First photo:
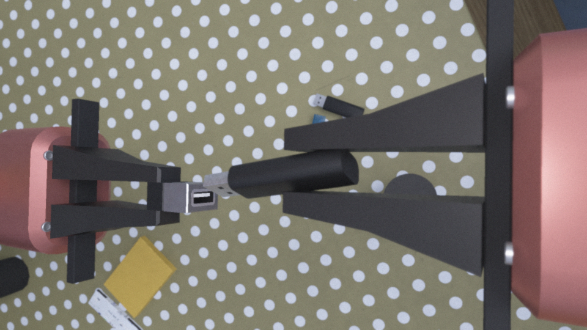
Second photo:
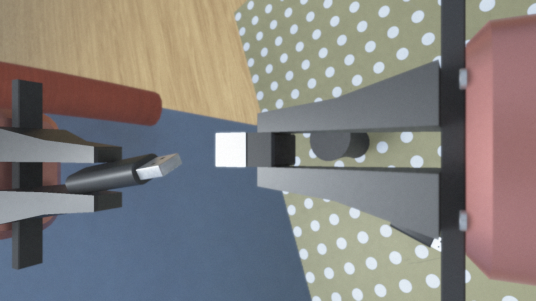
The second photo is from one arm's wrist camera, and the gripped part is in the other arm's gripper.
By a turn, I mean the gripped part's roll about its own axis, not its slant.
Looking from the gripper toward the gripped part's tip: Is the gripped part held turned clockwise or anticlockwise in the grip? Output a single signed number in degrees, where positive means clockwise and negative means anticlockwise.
22

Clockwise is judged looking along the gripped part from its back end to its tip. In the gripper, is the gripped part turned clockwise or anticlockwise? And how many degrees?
22° clockwise

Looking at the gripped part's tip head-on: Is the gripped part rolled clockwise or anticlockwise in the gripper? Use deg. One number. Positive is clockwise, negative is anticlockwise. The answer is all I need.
-22
